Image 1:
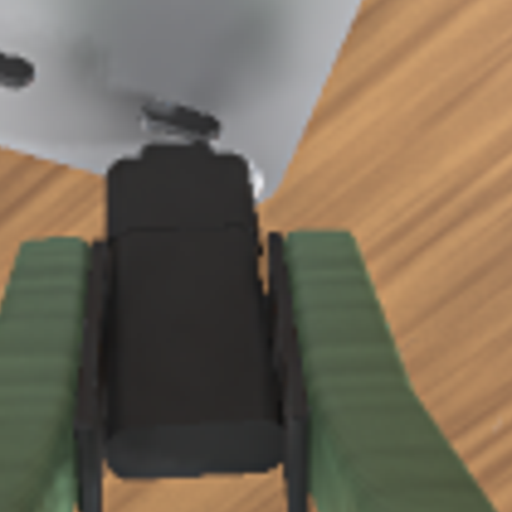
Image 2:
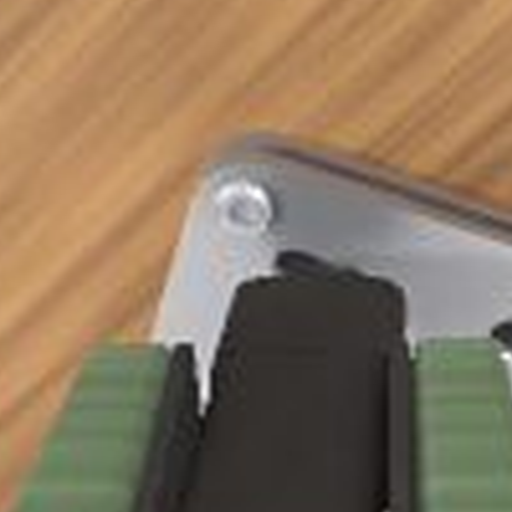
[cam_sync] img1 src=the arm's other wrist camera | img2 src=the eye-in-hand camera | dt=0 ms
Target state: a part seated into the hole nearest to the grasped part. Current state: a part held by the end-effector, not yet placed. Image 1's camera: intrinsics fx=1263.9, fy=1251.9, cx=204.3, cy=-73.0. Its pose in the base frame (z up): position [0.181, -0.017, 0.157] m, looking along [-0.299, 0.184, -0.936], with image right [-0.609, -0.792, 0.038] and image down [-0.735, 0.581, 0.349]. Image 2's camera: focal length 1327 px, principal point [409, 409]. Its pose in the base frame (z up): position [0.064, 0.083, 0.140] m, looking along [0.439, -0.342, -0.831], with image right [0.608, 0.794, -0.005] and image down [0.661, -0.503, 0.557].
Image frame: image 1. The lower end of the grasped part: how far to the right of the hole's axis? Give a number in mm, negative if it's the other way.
-0.8
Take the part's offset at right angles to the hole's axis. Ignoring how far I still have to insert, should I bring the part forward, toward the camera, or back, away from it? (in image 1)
I should bring it forward.
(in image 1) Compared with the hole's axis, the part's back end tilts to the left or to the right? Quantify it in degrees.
right, 1°
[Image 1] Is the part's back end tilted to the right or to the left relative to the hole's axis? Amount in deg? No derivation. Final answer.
right, 1°
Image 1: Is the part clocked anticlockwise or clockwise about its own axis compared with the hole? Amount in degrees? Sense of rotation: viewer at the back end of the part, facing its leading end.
anticlockwise, 21°
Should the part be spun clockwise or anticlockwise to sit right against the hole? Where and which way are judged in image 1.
clockwise
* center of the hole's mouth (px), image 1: [181, 123]
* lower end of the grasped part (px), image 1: [176, 152]
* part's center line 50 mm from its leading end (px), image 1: [196, 441]
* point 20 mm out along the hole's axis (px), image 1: [185, 206]
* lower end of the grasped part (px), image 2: [324, 282]
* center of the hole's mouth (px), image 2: [319, 277]
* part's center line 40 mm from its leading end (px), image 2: [285, 499]
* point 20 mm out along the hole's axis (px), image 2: [307, 373]
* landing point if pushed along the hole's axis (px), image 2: [326, 263]
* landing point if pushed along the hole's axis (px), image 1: [175, 135]
